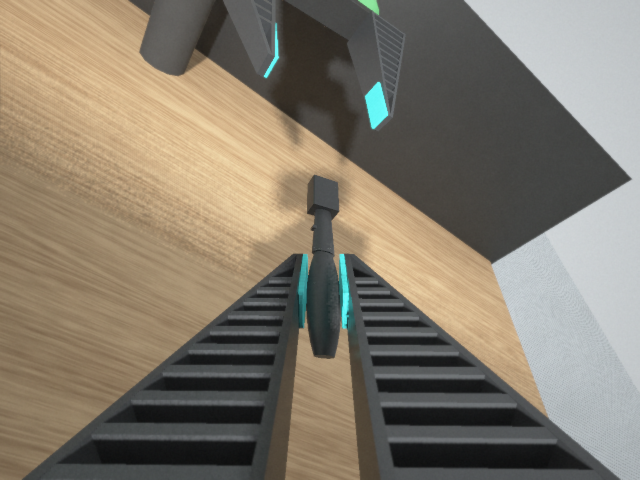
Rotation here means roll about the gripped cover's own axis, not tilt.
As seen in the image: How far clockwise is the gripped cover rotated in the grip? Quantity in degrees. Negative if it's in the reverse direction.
26

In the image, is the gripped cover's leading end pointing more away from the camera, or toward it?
Away

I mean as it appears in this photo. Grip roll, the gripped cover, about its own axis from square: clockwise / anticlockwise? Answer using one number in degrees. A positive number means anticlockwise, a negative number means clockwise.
-26
